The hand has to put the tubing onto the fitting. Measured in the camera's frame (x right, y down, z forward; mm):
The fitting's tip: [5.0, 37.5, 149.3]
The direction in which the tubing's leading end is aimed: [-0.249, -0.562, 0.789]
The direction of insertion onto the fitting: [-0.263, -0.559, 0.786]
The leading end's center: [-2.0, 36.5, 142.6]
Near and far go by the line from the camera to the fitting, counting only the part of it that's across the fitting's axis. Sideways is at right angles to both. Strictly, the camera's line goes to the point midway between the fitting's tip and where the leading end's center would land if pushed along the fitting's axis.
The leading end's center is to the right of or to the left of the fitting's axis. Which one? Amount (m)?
left, 0.0067 m
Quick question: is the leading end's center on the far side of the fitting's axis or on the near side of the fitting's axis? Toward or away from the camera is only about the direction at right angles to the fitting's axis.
near side
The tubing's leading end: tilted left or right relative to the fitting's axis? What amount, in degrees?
right, 1°
